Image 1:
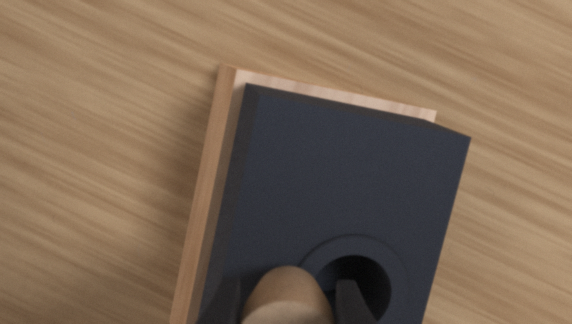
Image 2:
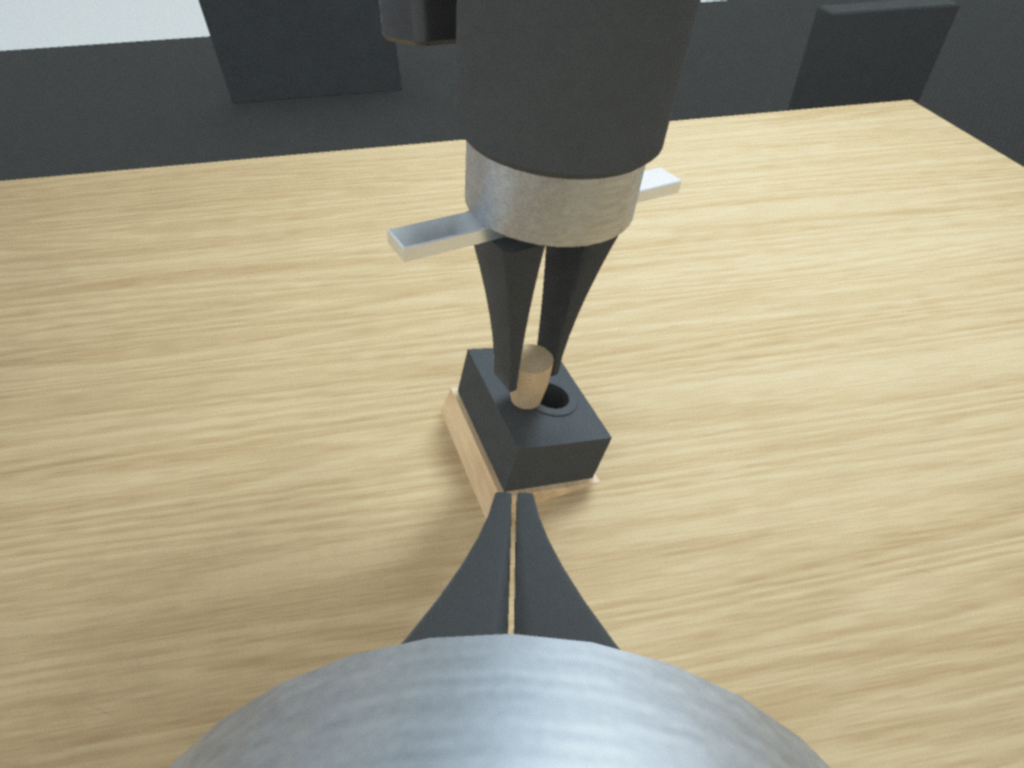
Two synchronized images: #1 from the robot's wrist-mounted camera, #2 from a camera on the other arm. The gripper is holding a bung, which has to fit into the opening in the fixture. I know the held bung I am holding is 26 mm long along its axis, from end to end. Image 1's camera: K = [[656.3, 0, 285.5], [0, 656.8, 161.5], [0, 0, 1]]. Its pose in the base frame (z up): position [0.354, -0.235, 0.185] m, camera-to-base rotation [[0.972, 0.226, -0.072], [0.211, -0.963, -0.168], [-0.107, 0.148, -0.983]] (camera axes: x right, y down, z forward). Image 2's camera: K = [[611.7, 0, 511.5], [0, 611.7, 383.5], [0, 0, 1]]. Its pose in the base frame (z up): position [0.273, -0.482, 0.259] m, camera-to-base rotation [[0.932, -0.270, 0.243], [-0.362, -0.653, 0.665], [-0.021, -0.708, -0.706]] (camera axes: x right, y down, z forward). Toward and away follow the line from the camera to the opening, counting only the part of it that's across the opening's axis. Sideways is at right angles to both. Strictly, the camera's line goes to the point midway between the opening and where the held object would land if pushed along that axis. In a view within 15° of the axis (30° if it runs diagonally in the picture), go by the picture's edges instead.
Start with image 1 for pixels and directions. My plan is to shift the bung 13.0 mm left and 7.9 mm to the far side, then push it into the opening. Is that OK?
No. That move goes the wrong way. Swing the bung's tail end 8.6 degrees right and 5.2 degrees to the far side, pivoting on its leading end. Shift the bung 13.0 mm right and 7.9 mm to the far side. Then push it straight in.
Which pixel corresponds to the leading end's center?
[287, 296]
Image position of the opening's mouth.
[350, 295]
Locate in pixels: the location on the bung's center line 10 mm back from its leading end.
[287, 315]
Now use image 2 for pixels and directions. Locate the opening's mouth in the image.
[550, 395]
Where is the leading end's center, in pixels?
[525, 398]
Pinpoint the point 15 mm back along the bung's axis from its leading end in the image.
[529, 376]
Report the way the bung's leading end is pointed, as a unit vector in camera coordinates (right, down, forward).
[-0.08, 0.72, 0.69]
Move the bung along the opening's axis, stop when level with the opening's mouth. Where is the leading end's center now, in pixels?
[525, 400]
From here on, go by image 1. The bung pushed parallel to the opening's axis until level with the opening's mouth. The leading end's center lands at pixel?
[286, 294]
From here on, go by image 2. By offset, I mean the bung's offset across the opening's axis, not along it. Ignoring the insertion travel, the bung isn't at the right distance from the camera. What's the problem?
It's too close to the camera.
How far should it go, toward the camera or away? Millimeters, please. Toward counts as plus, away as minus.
-10.5 mm
